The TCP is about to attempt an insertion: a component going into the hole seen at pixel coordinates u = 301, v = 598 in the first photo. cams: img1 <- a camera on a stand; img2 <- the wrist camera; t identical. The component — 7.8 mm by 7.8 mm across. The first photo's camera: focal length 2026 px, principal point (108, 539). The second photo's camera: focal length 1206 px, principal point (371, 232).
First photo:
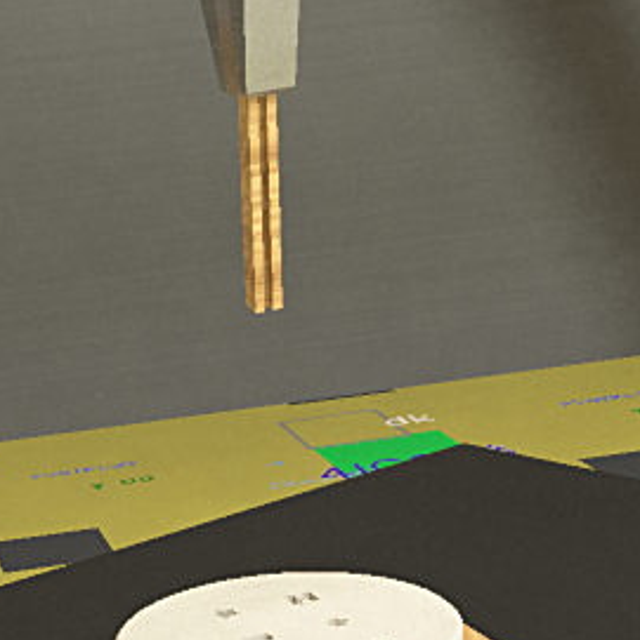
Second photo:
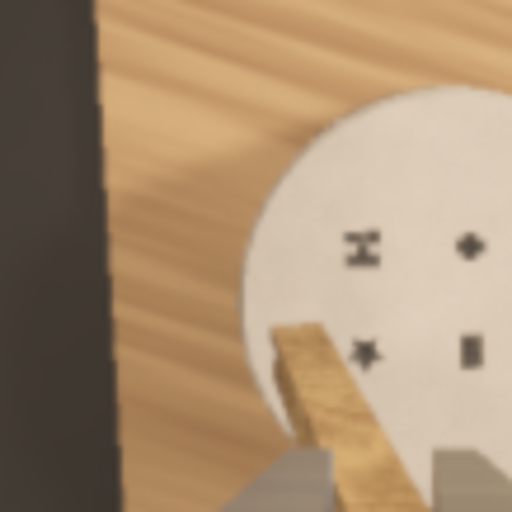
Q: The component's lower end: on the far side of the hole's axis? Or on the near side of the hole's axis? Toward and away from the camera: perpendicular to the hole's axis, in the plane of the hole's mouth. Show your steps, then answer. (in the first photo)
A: Tip at (263, 305), hole at (301, 598)
Gap along the axis ≈ 84.7 mm
Pushed straight in, it lands at (283, 590)
Its miss has a component of 8.4 px to the far side
Scale that way ≈ 1.13 px/mm
Offset = 8.4 / 1.13 = 7.4 mm
Final answer: far side
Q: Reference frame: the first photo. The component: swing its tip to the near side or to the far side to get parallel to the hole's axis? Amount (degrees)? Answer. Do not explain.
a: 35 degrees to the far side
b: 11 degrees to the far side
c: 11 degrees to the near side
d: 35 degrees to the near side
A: c
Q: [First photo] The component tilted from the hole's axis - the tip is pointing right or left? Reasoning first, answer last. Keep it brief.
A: Tip at (263, 305)
50 mm back along its center line: (257, 132)
If it were straight, that would be at (251, 125)
The difference has a component of 6.4 px right
At about 3.72 px/mm, that's 6.4 / 3.72 = 1.7 mm
Its tail end leans asin(1.7 / 50) = 2° that way, so its tip points left
Final answer: left
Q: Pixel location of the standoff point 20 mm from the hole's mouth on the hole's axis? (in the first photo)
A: (297, 532)
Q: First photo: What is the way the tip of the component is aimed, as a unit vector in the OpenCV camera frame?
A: [0.07, 0.88, 0.48]
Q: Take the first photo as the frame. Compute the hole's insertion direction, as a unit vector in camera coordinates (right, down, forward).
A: [0.09, 0.95, 0.30]
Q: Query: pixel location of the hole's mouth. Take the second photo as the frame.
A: (362, 249)
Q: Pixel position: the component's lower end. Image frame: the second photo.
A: (296, 348)
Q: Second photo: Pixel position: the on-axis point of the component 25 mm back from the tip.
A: (319, 399)
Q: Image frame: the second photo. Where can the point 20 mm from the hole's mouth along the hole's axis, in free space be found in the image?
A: (360, 264)
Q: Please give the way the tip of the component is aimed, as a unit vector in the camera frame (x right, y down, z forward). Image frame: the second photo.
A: [-0.18, -0.17, 0.97]
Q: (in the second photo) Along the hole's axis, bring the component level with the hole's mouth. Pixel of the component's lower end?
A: (323, 258)
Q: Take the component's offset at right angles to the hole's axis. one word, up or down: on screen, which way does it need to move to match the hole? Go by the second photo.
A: up
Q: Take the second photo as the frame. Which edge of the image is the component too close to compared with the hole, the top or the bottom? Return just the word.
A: bottom
